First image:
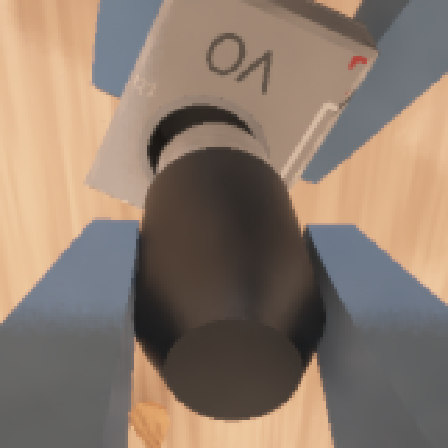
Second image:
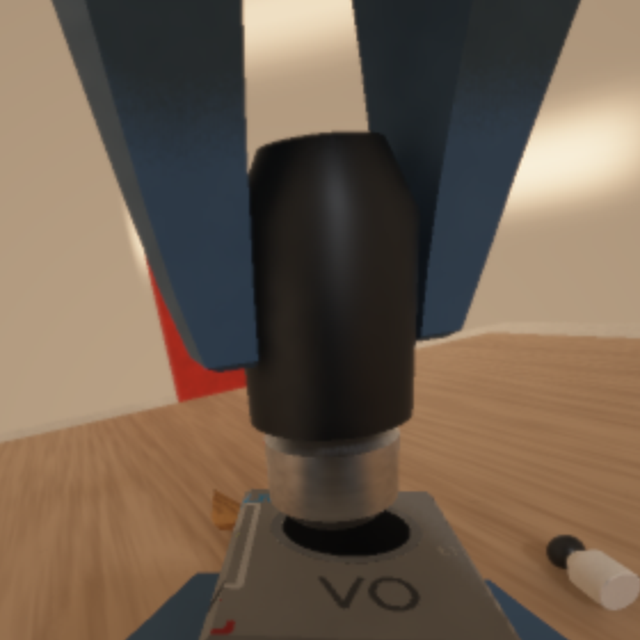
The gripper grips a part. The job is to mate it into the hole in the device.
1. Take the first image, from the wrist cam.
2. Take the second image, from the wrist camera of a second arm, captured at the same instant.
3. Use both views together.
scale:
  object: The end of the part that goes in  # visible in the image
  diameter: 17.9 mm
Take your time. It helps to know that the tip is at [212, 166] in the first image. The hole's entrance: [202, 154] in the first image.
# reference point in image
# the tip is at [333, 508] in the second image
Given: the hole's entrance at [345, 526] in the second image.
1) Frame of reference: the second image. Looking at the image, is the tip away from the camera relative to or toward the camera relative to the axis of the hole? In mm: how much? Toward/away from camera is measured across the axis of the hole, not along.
0.5 mm toward

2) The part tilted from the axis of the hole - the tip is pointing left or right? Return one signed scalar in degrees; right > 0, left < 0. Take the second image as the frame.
4

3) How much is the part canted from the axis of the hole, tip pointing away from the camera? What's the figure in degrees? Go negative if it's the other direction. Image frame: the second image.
5

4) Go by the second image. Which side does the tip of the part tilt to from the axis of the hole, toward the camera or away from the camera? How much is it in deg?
5 degrees away
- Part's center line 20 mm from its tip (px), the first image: [219, 237]
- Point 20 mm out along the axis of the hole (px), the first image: [192, 224]
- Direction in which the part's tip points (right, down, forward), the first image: [0.05, -0.42, 0.91]
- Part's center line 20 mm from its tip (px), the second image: [328, 367]
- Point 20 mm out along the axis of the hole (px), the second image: [352, 388]
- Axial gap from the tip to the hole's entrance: 3.0 mm
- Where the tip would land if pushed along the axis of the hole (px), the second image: [332, 527]
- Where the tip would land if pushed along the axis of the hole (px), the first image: [213, 157]
